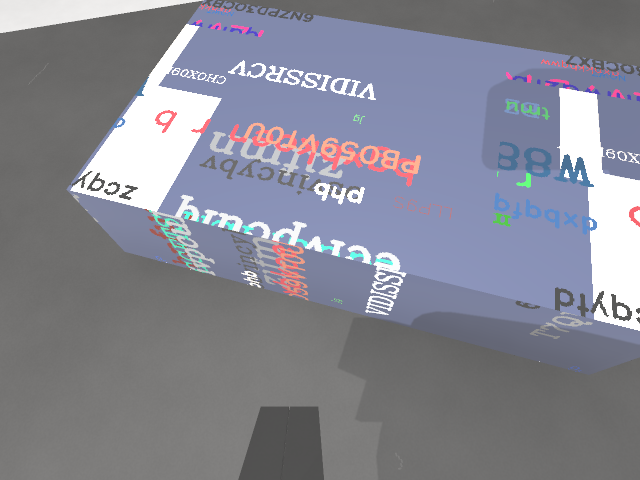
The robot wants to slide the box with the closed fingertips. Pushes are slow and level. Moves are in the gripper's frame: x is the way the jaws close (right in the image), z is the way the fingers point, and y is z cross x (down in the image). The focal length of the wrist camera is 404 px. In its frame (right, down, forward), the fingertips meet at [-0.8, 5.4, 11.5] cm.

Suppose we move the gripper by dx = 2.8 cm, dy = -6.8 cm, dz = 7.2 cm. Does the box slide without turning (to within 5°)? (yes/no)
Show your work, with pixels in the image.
The push goes from [290, 429] to [367, 159].
In the image, it goes mostly up.
The center of mass is at [373, 162]. Projected to the push's height, it's at [377, 135].
The push's line passes through the center of mass.
Pushing up, through the center of mass, slides it with almost no turn.
Answer: yes

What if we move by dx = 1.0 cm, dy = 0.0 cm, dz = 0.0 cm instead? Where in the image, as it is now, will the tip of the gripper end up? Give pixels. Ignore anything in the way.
[323, 429]

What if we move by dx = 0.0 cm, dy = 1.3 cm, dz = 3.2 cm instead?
[298, 394]

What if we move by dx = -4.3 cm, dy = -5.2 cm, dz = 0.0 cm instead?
[110, 257]

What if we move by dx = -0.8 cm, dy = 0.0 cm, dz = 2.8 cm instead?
[273, 369]

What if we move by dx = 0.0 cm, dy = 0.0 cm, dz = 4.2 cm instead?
[298, 347]
